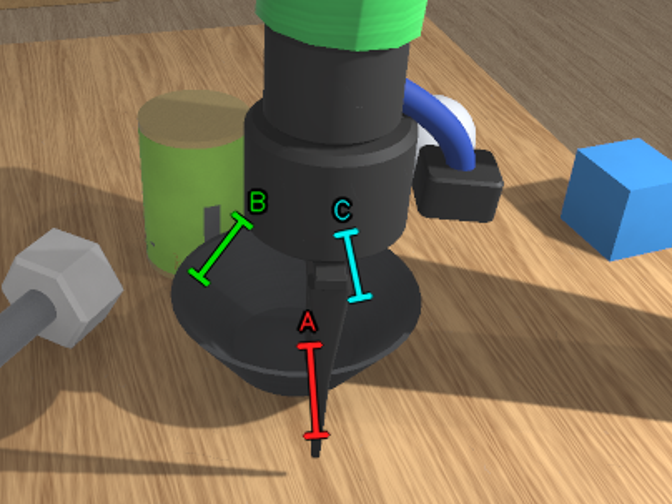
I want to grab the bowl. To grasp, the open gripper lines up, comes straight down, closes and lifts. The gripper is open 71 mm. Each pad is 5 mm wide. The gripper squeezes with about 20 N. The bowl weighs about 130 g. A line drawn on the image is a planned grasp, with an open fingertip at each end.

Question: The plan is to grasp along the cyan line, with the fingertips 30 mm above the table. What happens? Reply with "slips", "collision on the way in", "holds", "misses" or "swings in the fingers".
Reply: swings in the fingers
